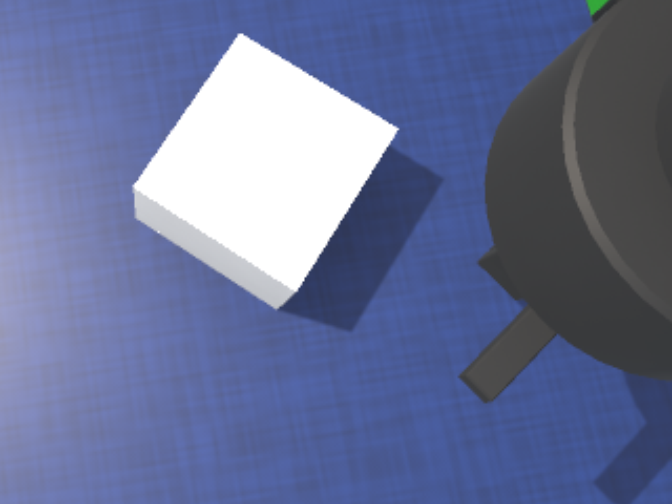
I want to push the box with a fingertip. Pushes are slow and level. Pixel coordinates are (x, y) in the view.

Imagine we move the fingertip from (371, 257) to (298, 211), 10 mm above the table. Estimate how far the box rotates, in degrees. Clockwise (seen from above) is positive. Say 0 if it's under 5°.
0
